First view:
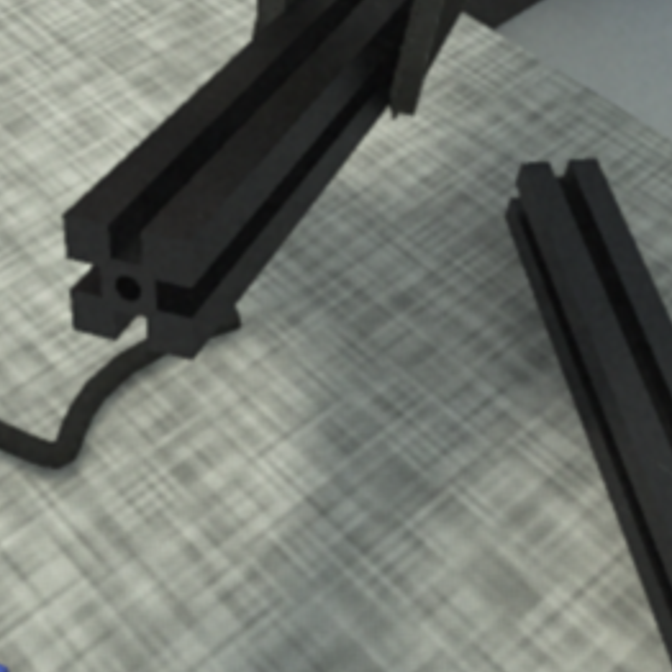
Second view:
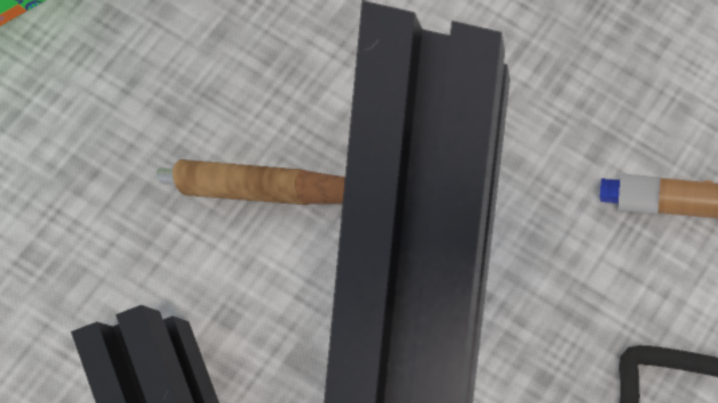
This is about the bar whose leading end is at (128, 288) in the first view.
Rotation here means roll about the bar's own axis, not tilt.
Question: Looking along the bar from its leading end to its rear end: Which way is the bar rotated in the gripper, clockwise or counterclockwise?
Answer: Counterclockwise
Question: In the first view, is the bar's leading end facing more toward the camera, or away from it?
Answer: Toward
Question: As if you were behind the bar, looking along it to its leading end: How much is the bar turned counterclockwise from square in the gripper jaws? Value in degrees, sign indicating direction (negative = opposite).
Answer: -7
